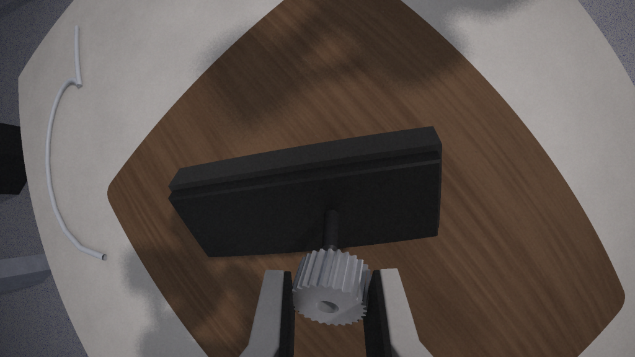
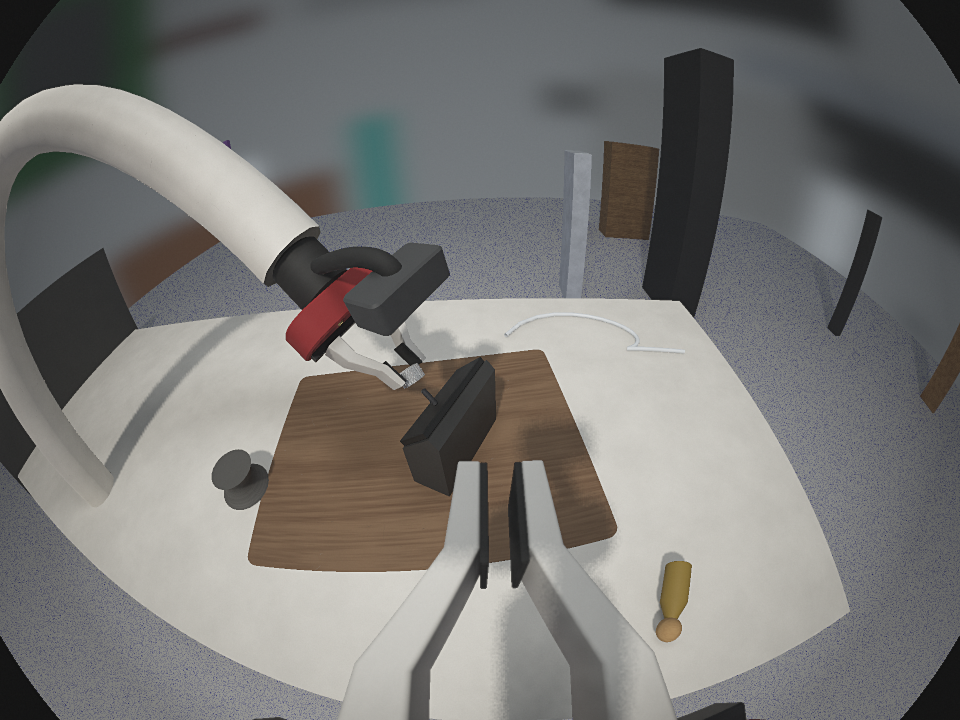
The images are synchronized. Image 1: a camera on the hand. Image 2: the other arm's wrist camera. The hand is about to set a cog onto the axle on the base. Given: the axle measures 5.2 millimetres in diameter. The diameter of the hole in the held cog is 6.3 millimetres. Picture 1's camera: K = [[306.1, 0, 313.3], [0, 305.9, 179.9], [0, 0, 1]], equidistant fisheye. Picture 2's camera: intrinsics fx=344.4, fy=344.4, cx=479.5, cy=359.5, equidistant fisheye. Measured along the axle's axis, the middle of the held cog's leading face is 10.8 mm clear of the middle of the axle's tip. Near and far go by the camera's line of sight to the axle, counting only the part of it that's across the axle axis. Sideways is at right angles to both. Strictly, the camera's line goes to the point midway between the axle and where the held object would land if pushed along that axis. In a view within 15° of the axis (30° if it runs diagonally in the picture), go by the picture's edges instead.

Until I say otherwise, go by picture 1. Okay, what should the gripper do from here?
Tilt the cog's back end 8° to the right, pivoting on its leading end. Move the cog 2 mm to the left and 4 mm away from the viewer. Then push it straight on.

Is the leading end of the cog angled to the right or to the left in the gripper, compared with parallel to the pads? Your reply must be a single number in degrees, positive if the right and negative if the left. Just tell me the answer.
13
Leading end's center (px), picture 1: (335, 272)
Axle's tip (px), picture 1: (329, 252)
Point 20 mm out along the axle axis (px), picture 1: (326, 306)
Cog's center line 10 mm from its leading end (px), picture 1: (328, 301)
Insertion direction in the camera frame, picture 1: [0.08, -0.62, 0.78]
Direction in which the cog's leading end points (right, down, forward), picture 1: [0.22, -0.58, 0.78]
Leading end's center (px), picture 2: (414, 381)
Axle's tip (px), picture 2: (422, 389)
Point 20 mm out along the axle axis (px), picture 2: (407, 372)
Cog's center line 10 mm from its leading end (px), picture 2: (407, 371)
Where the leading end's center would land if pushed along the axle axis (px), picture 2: (423, 390)
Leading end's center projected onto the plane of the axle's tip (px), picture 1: (336, 244)
